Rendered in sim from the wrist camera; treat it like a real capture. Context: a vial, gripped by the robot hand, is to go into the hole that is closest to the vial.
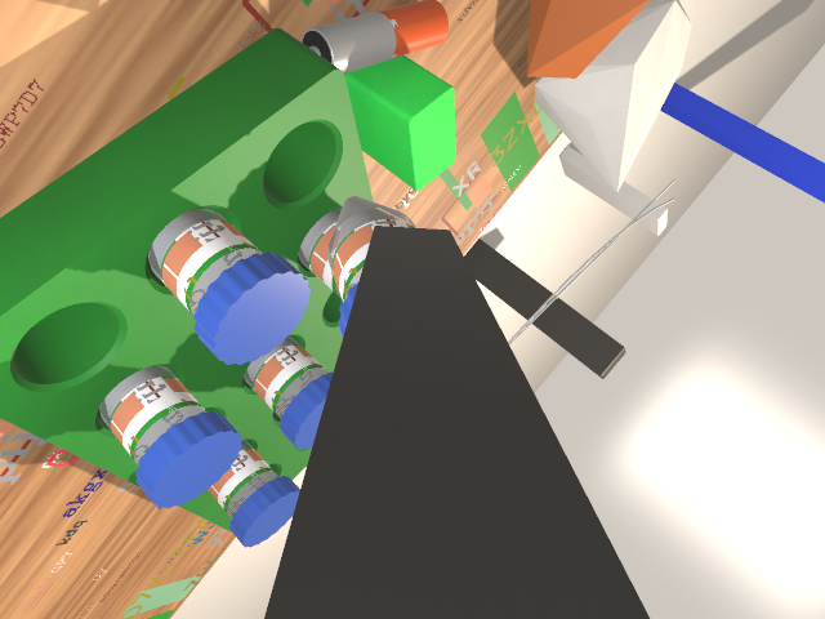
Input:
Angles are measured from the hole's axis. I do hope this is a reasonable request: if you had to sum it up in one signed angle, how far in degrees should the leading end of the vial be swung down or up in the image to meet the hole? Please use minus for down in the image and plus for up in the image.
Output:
-14°

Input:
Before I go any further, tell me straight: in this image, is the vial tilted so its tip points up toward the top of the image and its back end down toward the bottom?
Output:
Yes

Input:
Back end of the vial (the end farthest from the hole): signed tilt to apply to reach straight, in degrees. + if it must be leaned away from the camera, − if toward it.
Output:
27°
